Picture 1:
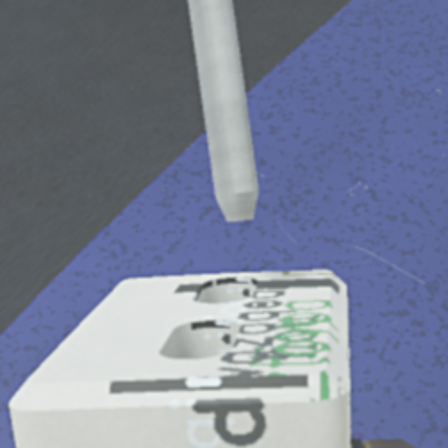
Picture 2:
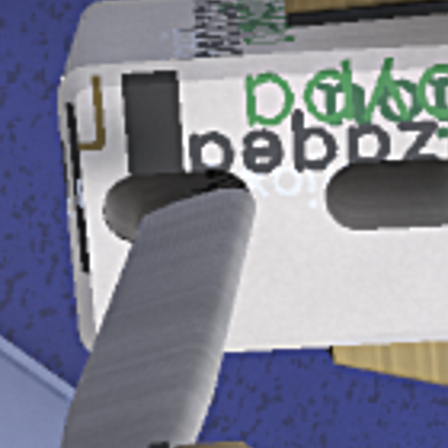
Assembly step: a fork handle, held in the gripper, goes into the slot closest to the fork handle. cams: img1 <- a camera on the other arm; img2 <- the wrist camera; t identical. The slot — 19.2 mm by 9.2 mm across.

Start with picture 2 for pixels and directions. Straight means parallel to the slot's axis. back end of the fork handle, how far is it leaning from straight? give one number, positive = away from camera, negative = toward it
+5°
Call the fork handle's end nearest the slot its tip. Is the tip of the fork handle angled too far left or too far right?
Too far right
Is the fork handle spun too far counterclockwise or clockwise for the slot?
Counterclockwise
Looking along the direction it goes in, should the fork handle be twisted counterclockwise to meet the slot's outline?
No.
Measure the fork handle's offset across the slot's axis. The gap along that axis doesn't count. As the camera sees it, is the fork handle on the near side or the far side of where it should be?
the near side
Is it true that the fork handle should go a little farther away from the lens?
Yes
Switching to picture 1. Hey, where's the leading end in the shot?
(239, 220)
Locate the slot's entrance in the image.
(226, 289)
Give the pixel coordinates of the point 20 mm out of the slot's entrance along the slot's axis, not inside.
(217, 162)
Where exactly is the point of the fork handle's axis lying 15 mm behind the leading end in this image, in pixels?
(226, 122)
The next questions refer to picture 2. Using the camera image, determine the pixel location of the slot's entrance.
(177, 206)
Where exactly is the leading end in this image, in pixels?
(201, 206)
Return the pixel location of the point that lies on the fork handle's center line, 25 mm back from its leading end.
(174, 291)
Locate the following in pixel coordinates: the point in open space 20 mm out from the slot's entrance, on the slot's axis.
(177, 255)
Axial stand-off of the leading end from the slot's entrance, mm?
11.3 mm
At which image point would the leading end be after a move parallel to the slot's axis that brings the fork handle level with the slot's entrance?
(200, 181)
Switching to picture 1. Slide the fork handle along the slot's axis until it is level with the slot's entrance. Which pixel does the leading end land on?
(244, 292)
